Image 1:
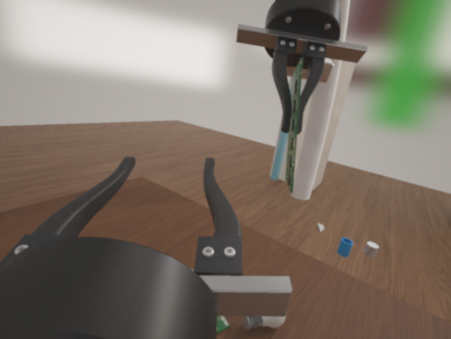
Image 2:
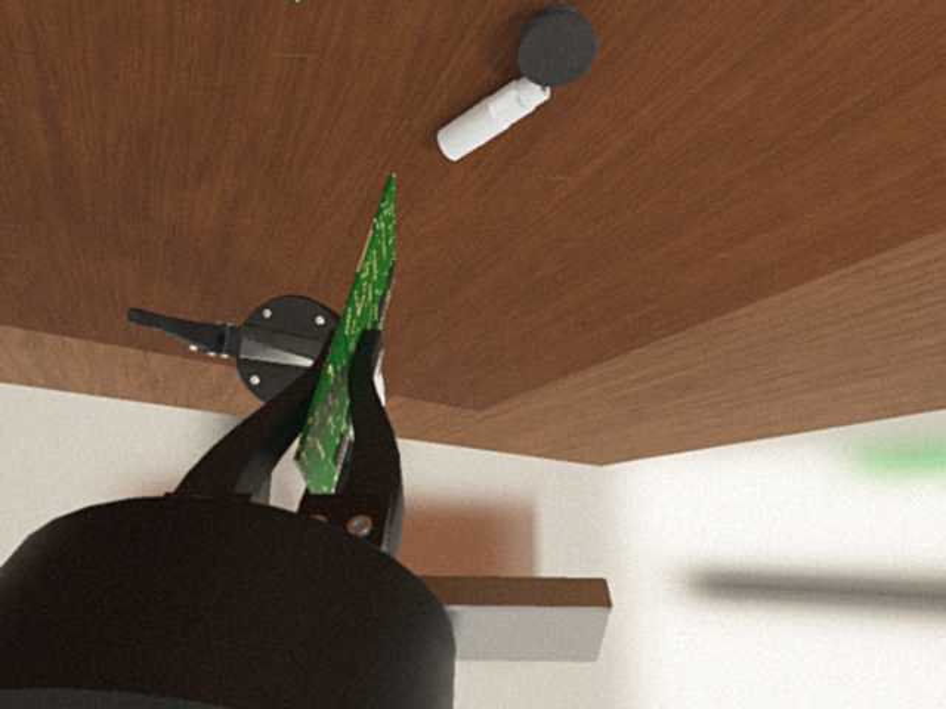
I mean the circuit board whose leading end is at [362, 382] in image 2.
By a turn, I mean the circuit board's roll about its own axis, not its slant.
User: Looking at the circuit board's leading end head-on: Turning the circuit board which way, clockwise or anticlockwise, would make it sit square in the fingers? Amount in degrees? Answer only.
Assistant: clockwise, 8.1°
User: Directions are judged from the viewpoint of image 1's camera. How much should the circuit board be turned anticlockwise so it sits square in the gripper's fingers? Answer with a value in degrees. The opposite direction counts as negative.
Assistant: -8.1
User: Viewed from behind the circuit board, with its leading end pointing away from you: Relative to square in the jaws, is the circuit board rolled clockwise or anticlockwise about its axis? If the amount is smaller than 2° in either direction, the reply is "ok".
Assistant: clockwise
